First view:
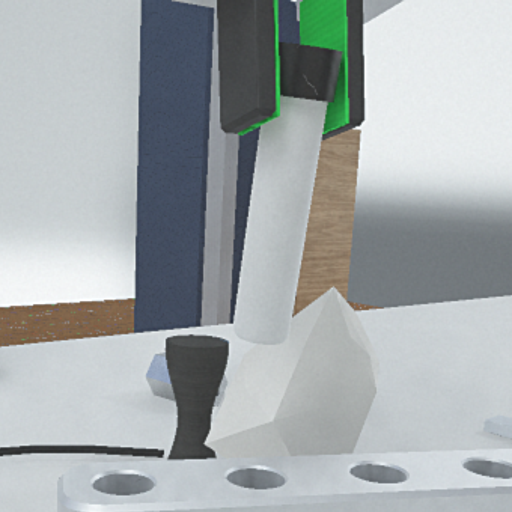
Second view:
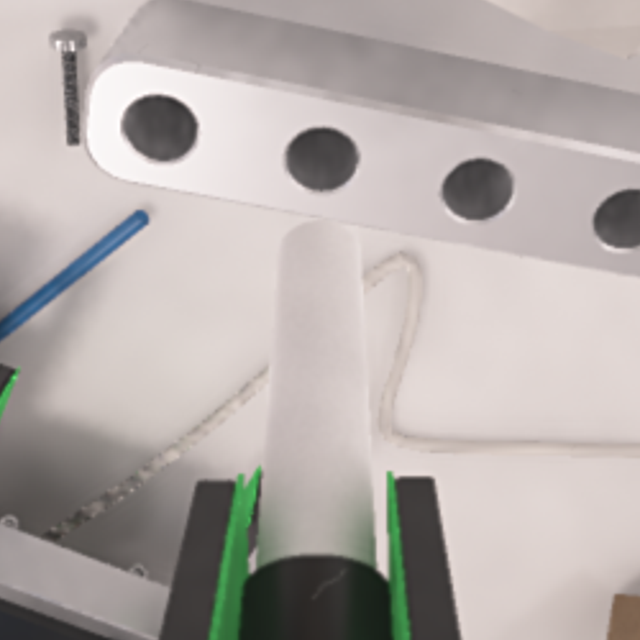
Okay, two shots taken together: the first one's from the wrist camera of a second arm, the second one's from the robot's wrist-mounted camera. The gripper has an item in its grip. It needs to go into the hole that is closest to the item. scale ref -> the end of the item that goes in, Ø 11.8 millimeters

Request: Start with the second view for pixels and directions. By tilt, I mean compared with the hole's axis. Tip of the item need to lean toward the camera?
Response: No

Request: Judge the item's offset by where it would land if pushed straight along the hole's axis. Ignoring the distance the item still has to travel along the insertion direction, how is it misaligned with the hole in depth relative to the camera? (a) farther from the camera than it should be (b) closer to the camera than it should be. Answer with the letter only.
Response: b
